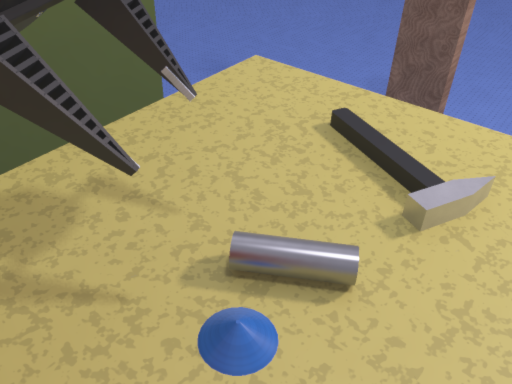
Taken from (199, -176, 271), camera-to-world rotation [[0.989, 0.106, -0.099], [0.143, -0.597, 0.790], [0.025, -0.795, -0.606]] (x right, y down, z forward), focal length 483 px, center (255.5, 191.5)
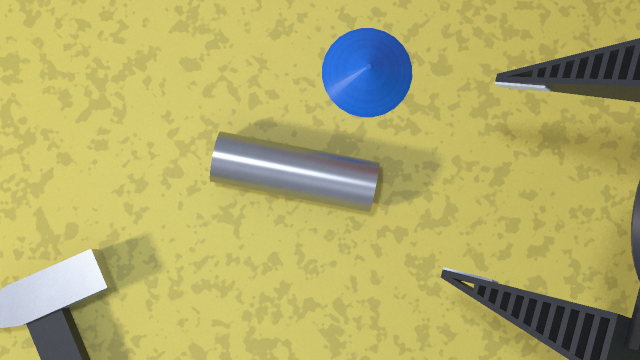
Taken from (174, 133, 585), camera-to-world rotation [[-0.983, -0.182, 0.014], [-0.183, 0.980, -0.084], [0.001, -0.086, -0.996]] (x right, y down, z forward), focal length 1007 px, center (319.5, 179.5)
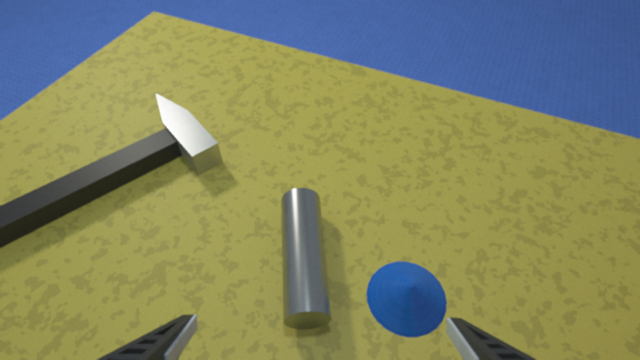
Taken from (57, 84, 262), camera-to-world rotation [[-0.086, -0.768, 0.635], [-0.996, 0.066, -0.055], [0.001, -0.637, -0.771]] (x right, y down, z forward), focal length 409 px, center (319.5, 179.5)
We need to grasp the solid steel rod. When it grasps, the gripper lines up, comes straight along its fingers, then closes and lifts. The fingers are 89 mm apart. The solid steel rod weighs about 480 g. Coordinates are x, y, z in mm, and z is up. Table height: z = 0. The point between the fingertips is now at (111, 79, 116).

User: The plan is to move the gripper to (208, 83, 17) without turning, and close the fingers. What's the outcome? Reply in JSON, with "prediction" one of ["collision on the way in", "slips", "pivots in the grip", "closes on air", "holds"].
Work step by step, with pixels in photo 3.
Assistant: Open fingertips: (238, 237) and (367, 238)
Their height above the table: 17 mm
Way in: clear.
The fingers overlap it by 20 mm from their tips.
Width at the pads: 28 mm
Once gripped, the pads press on it about 5° from head-on.
Weight: about 480 g
Center of mass: (303, 254)
The pads can hold that.
Answer: {"prediction": "holds"}
